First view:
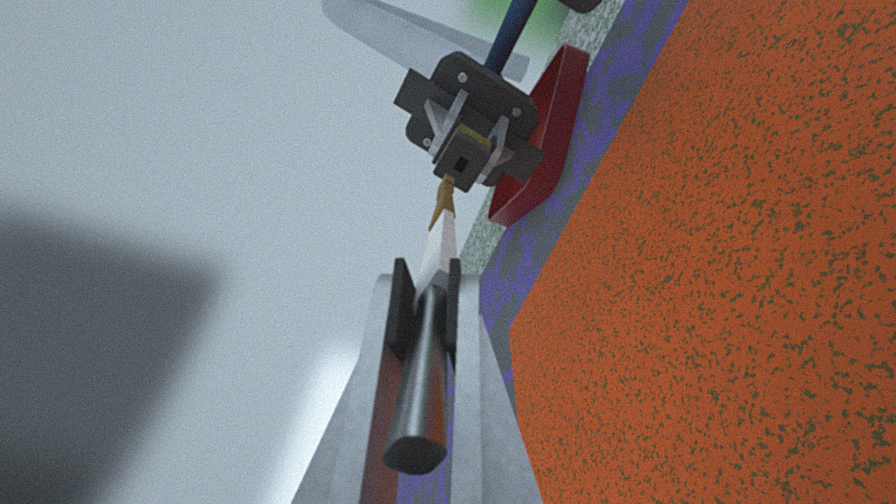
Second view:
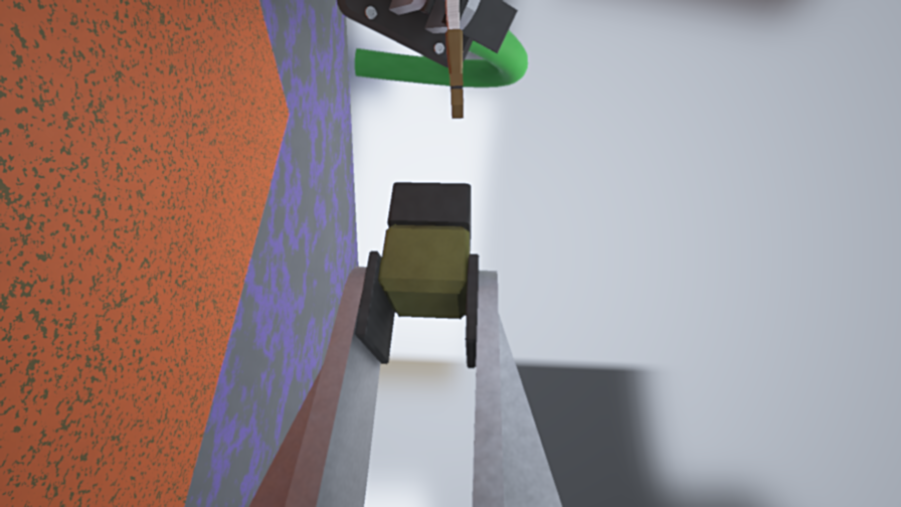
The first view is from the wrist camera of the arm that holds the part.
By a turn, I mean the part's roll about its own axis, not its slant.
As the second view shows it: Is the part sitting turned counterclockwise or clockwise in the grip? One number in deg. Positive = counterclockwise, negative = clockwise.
31
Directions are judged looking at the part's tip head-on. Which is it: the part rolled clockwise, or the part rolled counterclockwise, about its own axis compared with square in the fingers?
Counterclockwise
